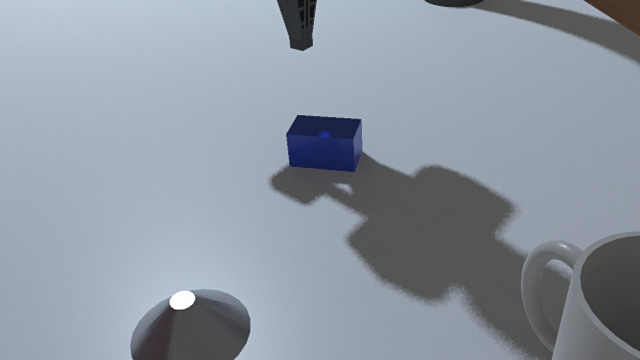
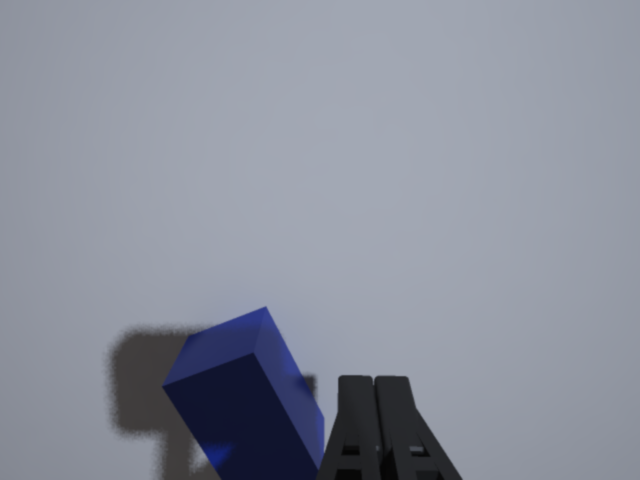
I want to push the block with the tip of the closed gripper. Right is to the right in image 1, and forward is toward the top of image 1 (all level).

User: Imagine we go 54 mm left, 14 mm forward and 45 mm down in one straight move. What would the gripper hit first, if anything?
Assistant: Nothing
